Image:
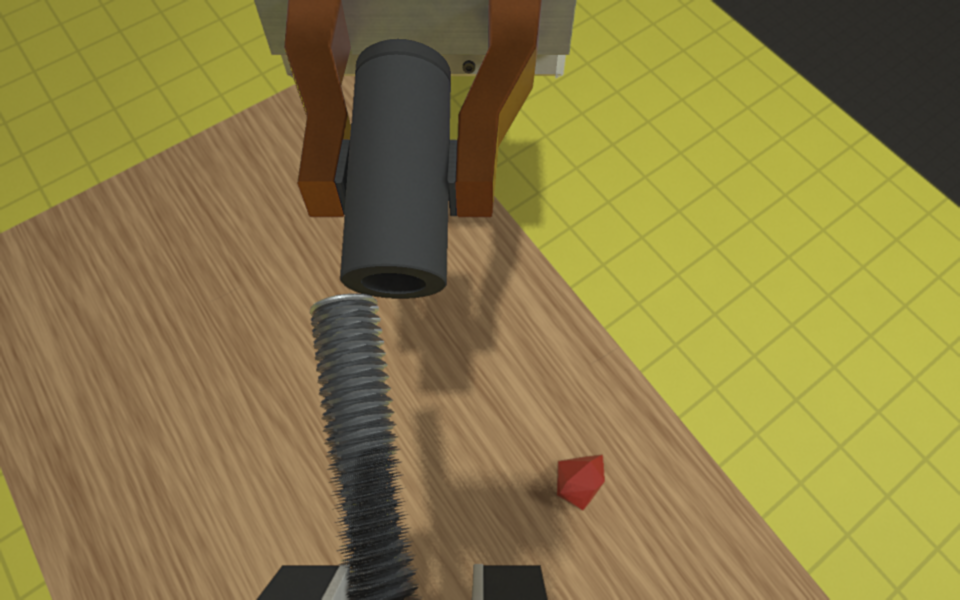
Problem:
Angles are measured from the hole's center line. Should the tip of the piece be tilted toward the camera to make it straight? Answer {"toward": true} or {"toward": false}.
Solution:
{"toward": true}
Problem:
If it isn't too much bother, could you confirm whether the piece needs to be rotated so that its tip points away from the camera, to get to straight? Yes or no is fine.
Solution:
No
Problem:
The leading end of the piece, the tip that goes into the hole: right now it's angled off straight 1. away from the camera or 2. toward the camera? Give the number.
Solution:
1
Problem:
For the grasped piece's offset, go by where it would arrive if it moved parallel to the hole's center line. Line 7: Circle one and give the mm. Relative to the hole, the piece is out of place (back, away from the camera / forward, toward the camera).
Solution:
Forward, toward the camera, 8 mm
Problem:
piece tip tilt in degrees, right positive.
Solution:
-11
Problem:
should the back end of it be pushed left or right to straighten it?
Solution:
left
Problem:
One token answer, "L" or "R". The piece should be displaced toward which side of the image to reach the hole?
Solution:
R
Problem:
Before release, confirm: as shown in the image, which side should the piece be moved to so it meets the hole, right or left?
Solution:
Right
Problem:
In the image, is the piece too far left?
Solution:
Yes
